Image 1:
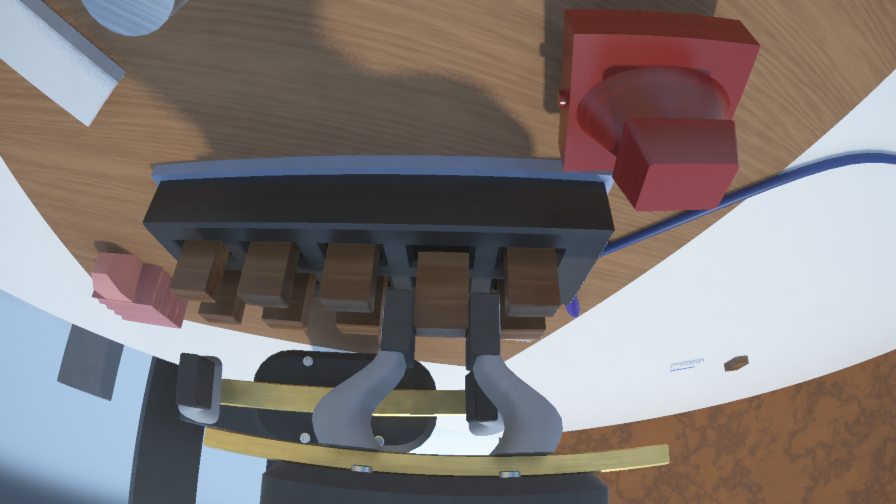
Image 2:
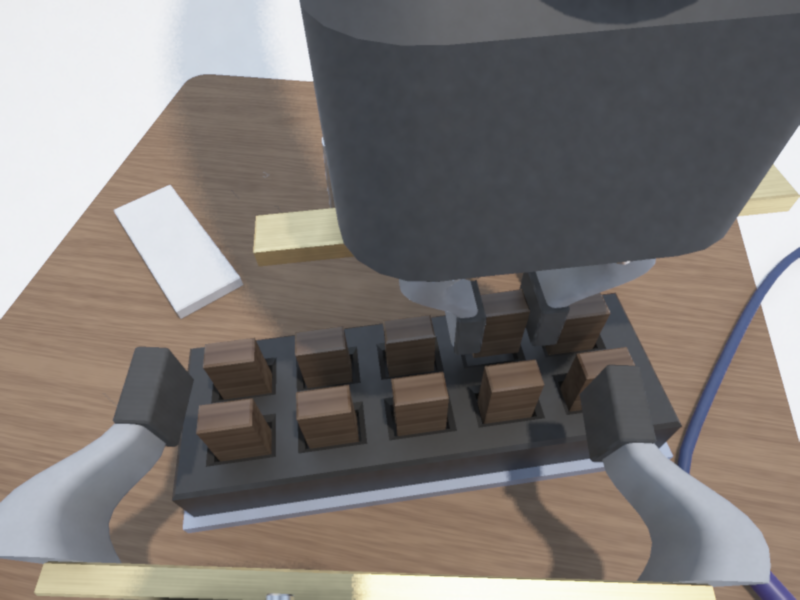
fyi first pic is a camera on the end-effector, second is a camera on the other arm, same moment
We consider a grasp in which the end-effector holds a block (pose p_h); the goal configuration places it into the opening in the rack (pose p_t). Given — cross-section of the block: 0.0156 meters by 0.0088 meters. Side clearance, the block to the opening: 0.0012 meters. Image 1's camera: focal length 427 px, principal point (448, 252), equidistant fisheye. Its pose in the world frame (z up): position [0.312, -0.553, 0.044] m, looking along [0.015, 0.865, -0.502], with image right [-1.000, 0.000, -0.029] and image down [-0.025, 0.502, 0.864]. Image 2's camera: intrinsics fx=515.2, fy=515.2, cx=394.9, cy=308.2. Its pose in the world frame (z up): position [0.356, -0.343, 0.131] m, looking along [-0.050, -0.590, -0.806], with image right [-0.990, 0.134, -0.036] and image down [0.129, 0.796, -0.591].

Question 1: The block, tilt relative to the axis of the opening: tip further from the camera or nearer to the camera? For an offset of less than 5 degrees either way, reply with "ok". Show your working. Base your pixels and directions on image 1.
Tip at (443, 257)
20 mm back along its center line: (441, 316)
If it were straight, that would be at (441, 316)
The difference has a component of 0.0 px nearer to the camera
At about 1.23 px/mm, that's 0.0 / 1.23 = 0.0 mm
Its back end leans asin(0.0 / 20) = 0° that way
So: ok
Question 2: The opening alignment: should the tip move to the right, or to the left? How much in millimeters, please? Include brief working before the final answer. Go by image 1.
Tip at (443, 257), opening at (440, 257)
Gap along the axis ≈ 0.2 mm
Pushed straight in, it lands at (443, 257)
Its miss has a component of 2.9 px to the right
Scale that way ≈ 3.14 px/mm
Offset = 2.9 / 3.14 = 0.9 mm
So: left, 0.9 mm
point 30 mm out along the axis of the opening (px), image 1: (437, 348)
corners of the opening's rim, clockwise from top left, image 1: (411, 247), (469, 249), (468, 266), (414, 264)
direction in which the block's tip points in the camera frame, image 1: [0.03, -0.86, 0.50]
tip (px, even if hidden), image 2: (492, 345)
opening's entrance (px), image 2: (489, 346)
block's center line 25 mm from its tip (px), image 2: (501, 302)
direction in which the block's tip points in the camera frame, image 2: [0.04, 0.59, 0.81]
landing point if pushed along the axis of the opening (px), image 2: (492, 345)
